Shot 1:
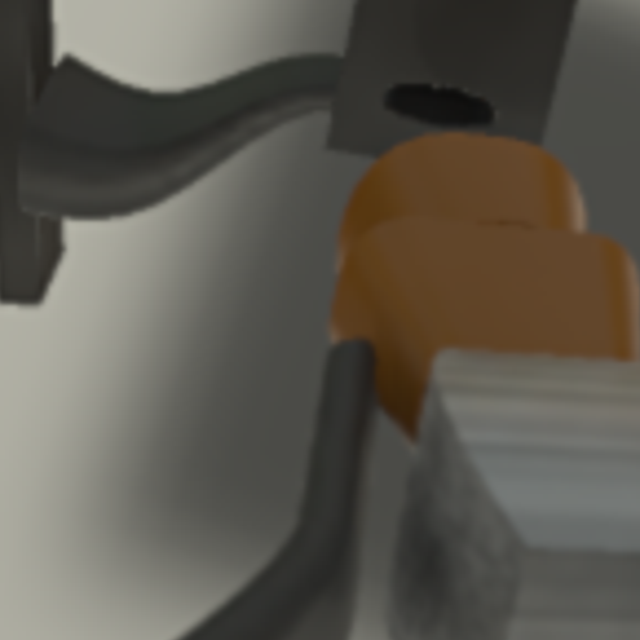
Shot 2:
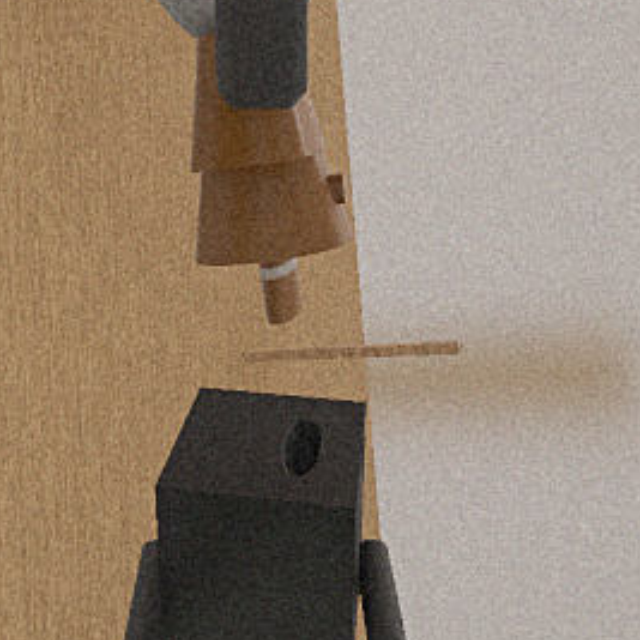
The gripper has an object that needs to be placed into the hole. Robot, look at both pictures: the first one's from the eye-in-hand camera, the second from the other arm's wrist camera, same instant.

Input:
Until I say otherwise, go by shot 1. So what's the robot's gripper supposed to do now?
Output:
Swing the object's back end 12° left and 9° to the far side, pivoting on its tip. Shift the object 1.3 mm left and 2.4 mm to the far side. Then guide it straight in.
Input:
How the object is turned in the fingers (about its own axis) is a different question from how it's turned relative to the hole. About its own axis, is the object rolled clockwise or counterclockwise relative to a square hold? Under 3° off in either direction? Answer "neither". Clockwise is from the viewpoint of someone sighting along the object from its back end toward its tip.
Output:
Clockwise
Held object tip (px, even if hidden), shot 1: [445, 192]
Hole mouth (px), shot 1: [439, 106]
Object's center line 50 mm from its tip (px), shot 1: [585, 567]
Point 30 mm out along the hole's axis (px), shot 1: [420, 296]
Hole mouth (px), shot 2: [302, 444]
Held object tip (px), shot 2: [285, 312]
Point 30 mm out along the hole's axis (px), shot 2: [305, 229]
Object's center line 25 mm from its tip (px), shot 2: [257, 115]
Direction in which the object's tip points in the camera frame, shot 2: [0.14, 0.99, 0.06]
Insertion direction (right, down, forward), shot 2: [0.00, 0.96, 0.28]
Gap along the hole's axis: 18.2 mm
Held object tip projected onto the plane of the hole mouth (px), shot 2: [284, 438]
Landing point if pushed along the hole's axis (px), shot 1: [454, 87]
